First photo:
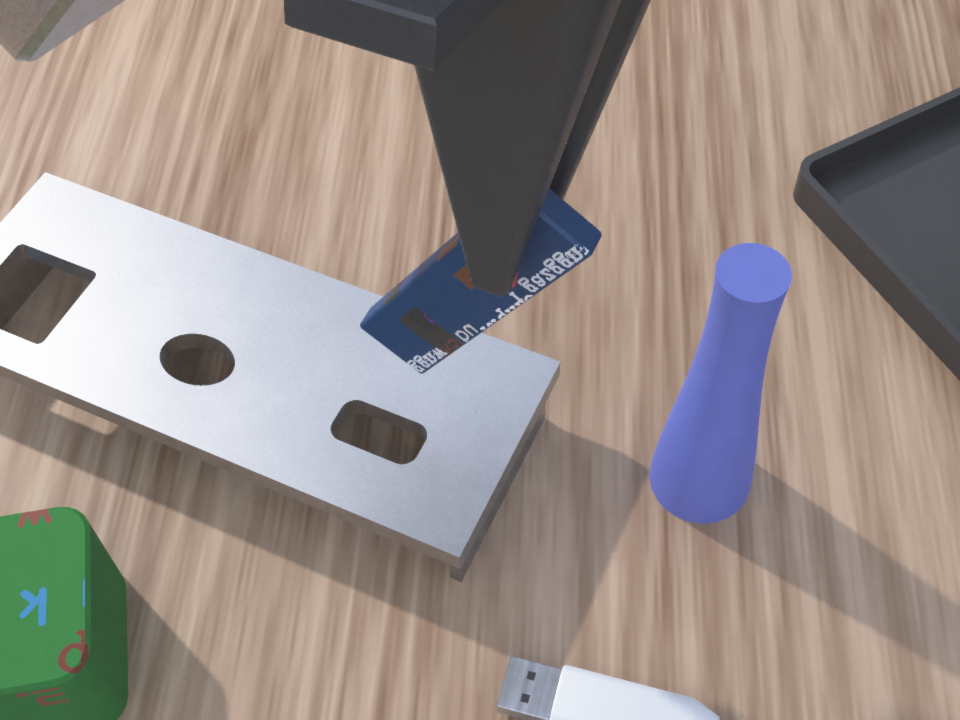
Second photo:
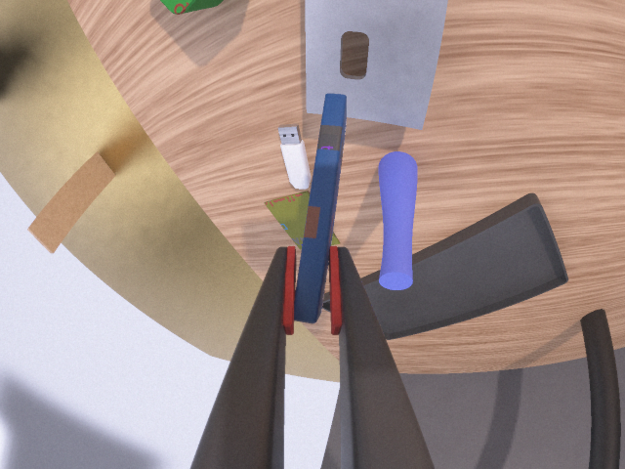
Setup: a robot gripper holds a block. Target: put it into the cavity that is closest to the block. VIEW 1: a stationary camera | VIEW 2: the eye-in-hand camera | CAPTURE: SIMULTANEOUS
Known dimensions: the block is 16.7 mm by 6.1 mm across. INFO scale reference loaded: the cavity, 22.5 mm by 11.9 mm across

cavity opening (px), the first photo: x=378, y=431
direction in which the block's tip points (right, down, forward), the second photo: [0.14, -0.98, 0.12]
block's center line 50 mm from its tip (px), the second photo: x=314, y=272
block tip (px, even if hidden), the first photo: x=396, y=341
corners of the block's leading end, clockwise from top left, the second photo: x=327, y=93, x=344, y=94, x=344, y=121, x=330, y=120
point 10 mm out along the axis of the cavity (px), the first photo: x=374, y=409
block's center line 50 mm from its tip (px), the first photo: x=522, y=242

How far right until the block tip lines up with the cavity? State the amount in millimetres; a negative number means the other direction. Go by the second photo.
1
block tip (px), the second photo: x=336, y=108

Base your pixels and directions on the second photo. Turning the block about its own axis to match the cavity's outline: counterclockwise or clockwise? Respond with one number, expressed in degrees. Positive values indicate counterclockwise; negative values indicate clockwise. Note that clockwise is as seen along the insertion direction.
0
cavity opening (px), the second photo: x=354, y=55
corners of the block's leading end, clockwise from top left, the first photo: x=372, y=309, x=430, y=355, x=420, y=372, x=360, y=326
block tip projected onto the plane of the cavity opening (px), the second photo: x=351, y=73
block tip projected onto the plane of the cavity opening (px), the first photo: x=410, y=446

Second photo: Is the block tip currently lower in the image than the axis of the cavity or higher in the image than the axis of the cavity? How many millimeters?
lower, 9 mm

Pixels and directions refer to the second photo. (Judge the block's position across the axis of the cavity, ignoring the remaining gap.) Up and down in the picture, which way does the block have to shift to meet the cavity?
Up

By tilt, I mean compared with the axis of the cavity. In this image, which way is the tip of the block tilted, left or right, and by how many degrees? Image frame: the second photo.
Left, 3 degrees

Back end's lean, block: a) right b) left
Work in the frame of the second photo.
a

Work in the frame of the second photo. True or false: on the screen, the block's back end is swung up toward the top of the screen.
False

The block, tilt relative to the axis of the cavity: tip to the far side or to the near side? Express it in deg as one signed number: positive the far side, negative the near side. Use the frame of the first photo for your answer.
18

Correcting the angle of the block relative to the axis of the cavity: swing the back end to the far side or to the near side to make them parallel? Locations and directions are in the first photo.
far side

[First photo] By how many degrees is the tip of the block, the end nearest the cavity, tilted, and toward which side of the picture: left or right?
28° to the left

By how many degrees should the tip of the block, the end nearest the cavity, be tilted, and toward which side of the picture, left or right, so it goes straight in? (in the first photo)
28° to the right
